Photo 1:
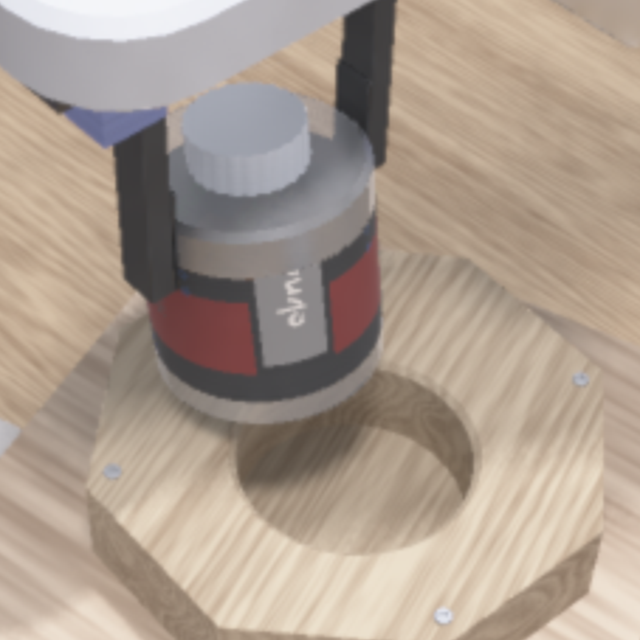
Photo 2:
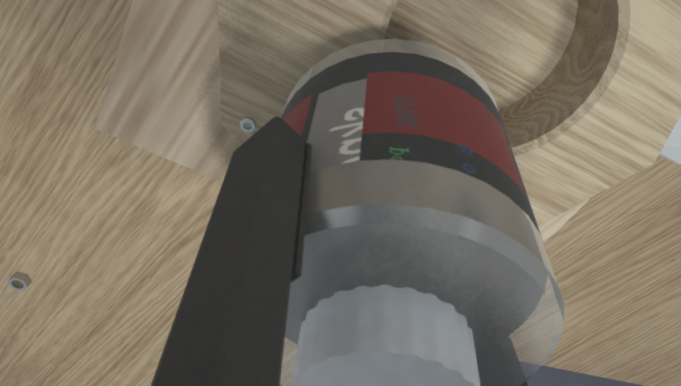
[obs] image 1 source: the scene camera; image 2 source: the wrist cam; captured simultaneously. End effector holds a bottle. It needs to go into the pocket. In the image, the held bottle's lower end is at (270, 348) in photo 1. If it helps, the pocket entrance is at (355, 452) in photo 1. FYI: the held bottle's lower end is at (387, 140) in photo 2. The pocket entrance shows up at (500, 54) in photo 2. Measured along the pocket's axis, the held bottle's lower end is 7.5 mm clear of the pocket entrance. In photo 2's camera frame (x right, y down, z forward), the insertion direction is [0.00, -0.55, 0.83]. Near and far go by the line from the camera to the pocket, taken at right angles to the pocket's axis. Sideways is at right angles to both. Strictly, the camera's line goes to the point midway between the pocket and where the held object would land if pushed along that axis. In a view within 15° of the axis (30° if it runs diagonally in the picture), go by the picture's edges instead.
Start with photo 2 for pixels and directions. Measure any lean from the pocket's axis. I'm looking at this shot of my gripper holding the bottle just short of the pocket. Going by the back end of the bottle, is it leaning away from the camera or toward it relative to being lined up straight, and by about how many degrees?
Away from the camera, 2°

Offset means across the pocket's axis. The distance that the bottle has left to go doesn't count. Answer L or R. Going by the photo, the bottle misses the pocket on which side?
L

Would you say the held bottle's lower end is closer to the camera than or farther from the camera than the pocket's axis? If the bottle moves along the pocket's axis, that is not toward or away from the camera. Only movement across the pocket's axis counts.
Farther

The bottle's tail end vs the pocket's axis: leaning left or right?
Left
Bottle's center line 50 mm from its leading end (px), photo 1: (254, 206)
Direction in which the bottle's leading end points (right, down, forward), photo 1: [0.02, 0.71, 0.70]
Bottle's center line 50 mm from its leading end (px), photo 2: (386, 274)
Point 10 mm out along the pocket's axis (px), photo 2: (511, 67)
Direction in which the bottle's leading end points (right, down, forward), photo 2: [0.09, -0.62, 0.78]
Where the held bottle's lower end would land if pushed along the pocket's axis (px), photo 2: (385, 128)
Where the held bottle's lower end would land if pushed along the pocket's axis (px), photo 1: (270, 366)

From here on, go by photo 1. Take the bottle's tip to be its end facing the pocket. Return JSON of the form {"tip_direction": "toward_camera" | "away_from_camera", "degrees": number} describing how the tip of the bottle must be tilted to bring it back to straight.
{"tip_direction": "away_from_camera", "degrees": 5}

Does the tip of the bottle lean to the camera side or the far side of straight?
It leans to the camera side, by 5°.
